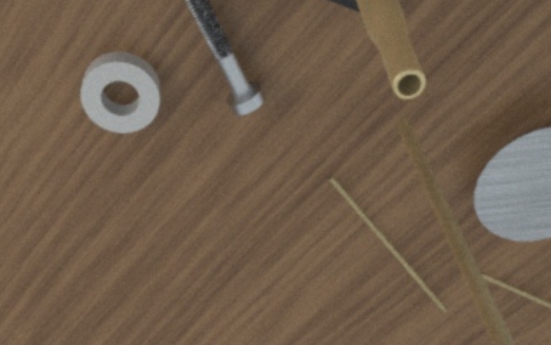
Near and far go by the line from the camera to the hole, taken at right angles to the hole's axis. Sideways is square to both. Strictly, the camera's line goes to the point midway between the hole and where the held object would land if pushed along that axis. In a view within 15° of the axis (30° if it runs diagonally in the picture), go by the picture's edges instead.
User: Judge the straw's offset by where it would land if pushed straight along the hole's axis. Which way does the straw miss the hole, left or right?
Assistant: left
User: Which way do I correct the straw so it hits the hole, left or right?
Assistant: right
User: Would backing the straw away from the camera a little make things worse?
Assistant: Yes
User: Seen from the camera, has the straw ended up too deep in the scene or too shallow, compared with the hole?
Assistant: Too deep
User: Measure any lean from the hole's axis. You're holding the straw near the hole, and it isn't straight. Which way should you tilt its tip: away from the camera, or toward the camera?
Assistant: toward
